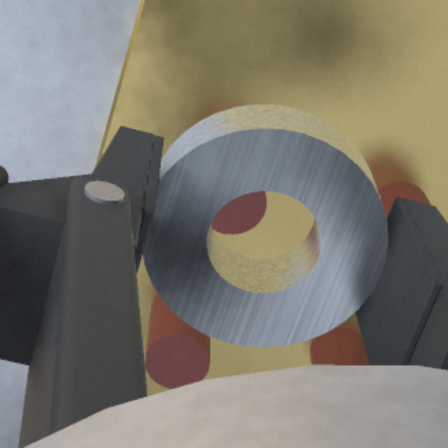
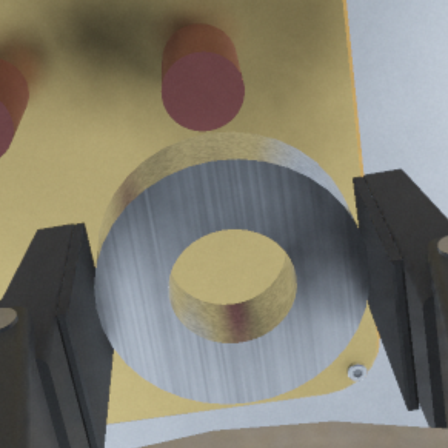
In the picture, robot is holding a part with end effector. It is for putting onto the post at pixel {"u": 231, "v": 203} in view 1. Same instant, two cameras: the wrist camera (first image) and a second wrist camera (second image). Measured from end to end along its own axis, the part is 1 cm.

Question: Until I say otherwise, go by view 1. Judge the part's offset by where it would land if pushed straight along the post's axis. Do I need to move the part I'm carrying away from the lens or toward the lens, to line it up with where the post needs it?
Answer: I need to move it away from the lens.

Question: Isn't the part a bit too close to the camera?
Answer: Yes

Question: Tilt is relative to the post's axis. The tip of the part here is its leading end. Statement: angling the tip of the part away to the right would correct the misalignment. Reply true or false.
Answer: false

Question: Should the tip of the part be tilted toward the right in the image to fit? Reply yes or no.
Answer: no

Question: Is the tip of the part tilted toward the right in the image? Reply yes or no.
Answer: yes

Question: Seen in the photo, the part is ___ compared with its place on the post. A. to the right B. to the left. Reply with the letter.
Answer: A

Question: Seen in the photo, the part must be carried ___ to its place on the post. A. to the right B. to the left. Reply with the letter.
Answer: B

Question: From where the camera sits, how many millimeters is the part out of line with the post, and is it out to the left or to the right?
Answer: 5 mm, to the right
